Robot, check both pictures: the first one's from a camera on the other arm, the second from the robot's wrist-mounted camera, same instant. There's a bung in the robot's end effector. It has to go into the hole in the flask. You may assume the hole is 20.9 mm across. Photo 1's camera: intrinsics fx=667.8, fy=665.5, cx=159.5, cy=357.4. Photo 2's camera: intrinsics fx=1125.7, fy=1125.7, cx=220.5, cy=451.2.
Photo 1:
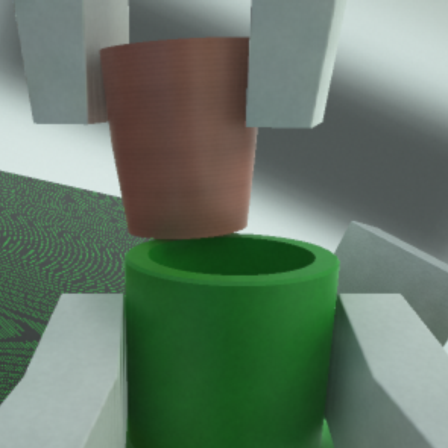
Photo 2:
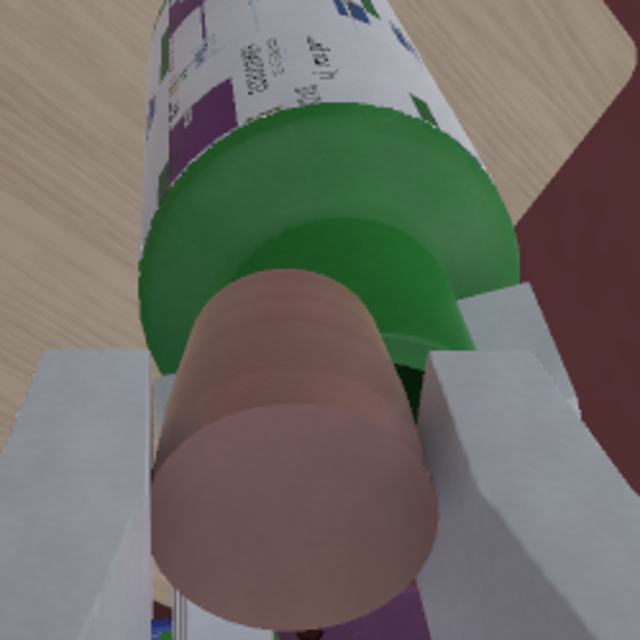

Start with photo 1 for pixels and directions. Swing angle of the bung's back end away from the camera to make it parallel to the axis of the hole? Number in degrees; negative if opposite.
-1
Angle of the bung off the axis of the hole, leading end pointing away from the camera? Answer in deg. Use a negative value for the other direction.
-1
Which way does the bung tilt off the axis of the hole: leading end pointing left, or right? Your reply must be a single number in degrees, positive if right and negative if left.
3
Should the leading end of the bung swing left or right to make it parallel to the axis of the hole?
Left
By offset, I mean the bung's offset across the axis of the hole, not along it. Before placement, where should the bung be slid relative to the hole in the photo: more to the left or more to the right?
It should be slid more to the right.
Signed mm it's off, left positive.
5.9 mm
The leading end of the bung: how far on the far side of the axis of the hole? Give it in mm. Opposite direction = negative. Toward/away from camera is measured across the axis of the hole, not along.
13.2
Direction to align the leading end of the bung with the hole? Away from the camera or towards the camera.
Towards
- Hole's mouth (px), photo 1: (230, 253)
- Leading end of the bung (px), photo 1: (187, 227)
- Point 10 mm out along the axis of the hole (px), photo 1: (234, 172)
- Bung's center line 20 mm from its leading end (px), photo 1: (181, 77)
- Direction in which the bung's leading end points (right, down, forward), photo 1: [0.06, 0.93, 0.36]
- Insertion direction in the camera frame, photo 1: [0.00, 0.93, 0.38]
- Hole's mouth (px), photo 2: (366, 455)
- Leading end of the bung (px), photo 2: (283, 355)
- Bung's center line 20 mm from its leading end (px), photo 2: (289, 493)
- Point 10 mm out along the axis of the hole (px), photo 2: (382, 521)
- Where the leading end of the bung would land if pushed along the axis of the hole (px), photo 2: (283, 351)
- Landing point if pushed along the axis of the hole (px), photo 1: (187, 232)
